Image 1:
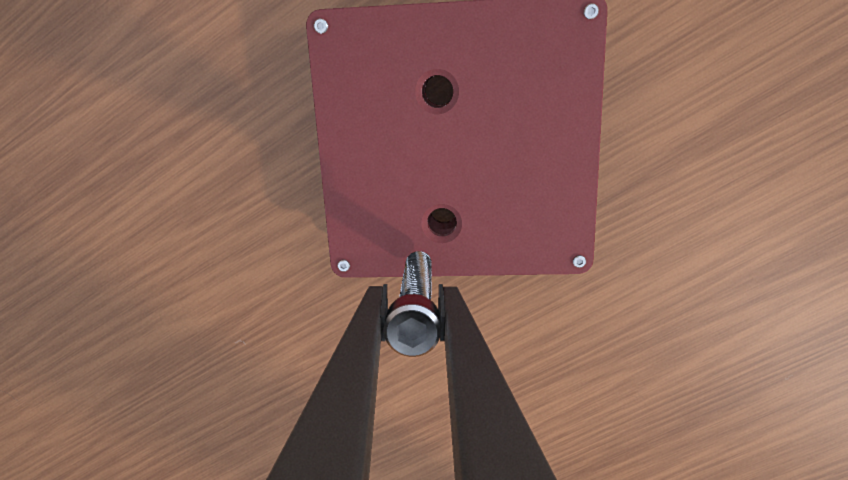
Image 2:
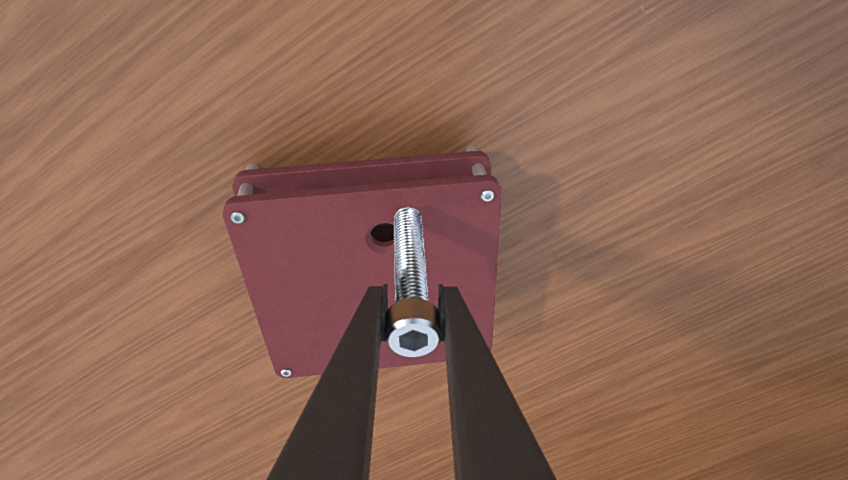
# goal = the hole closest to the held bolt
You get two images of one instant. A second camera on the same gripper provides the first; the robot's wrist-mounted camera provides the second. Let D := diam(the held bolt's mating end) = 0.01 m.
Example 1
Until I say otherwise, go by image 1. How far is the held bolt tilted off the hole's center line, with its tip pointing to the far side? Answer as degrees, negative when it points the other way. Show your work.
Tip at (418, 263)
50 mm back along its center line: (413, 321)
If it were straight, that would be at (404, 323)
The difference has a component of 3.5 px to the near side
At about 3.21 px/mm, that's 3.5 / 3.21 = 1.1 mm
Its tail end leans asin(1.1 / 50) = 1° that way, so its tip points to the far side
Answer: 1

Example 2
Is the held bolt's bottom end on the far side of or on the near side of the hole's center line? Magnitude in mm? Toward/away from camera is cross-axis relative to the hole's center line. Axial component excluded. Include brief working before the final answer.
Image 1: tip at (418, 263), hole at (441, 223)
Image 2: tip at (407, 217), hole at (385, 238)
Let g be the gap along the axis, d the offset away from image 1's camera, and s the offset to the right in image 1
s ≈ -5.8 mm
In image 1 it looks 15.7 mm out along the axis: 0.27 g + 0.96 d + 0.05 s = 15.7
In image 2 it looks -6.7 mm out along the axis: 0.6 g - 0.78 d - 0.15 s = -6.7
Solving: g = 6.6 mm, d = 14.8 mm
Answer: far side, 14.8 mm

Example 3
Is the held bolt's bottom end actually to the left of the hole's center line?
yes

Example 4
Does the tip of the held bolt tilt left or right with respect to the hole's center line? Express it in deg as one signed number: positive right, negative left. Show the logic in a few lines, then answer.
Tip at (418, 263)
50 mm back along its center line: (413, 321)
If it were straight, that would be at (404, 323)
The difference has a component of 8.0 px right
At about 3.55 px/mm, that's 8.0 / 3.55 = 2.3 mm
Its tail end leans asin(2.3 / 50) = 3° that way, so its tip points left
Answer: -3
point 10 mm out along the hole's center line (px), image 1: (440, 231)
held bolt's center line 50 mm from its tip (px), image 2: (412, 321)
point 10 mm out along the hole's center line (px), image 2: (386, 254)
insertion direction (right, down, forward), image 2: [-0.10, -0.61, 0.79]
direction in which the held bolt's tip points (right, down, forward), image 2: [-0.05, -0.62, 0.78]
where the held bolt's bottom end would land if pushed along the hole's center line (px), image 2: (406, 207)
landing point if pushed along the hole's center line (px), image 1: (419, 257)

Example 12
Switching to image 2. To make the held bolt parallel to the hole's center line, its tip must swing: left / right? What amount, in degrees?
left, 3°

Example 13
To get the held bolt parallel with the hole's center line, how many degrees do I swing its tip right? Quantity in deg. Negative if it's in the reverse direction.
-3
